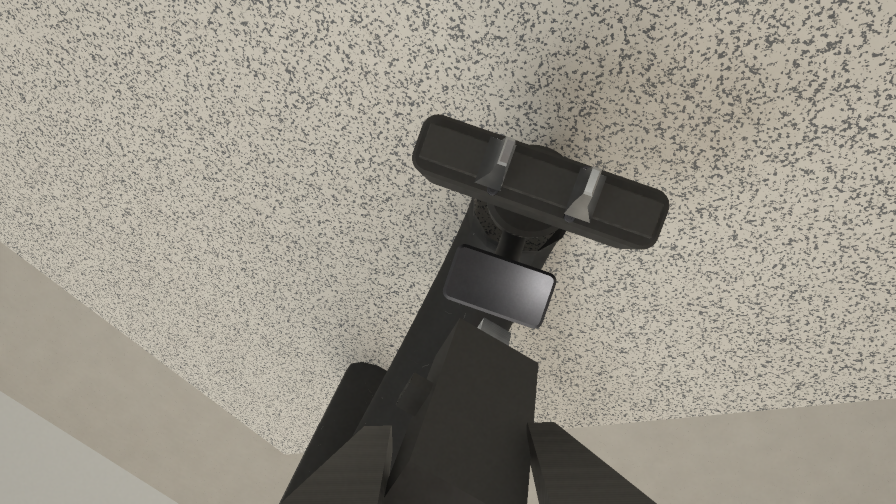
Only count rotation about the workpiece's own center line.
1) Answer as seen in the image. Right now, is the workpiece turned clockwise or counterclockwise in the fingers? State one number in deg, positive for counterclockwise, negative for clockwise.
-29

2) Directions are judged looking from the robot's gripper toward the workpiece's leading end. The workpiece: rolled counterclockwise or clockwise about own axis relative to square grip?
Clockwise

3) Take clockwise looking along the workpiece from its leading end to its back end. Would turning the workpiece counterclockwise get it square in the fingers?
No

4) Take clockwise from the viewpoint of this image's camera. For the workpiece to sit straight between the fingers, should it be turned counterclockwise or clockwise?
Counterclockwise
